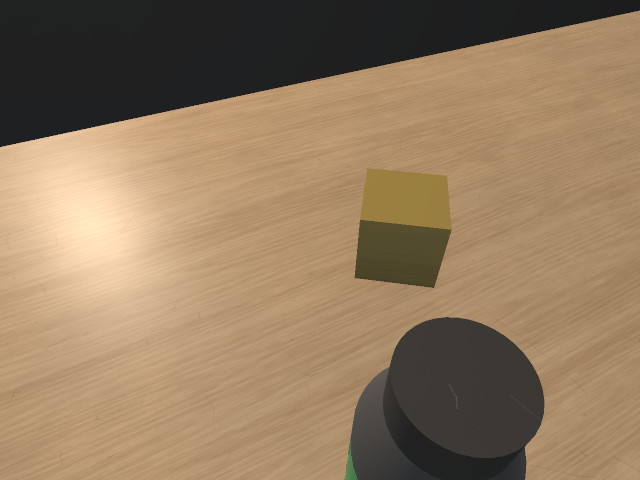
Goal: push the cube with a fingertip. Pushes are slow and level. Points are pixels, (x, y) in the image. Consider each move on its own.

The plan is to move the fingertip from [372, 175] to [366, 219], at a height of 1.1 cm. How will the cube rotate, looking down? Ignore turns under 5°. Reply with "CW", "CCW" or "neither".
CCW

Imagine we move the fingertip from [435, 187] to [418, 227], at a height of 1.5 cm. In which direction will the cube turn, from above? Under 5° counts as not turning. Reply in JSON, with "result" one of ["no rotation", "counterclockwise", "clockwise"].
{"result": "clockwise"}

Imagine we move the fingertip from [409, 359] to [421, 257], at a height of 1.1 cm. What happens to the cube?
It slides, and turns counterclockwise by about 25° (seen from above).

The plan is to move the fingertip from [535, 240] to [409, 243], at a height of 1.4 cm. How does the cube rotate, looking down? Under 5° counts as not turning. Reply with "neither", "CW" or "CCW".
CW

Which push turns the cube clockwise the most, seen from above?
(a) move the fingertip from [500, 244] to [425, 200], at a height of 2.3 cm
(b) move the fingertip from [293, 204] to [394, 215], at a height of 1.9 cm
(b)

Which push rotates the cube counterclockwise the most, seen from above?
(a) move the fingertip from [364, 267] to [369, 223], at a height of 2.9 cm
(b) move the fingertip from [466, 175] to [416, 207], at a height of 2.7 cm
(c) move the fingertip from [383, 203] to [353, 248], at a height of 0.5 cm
(c)
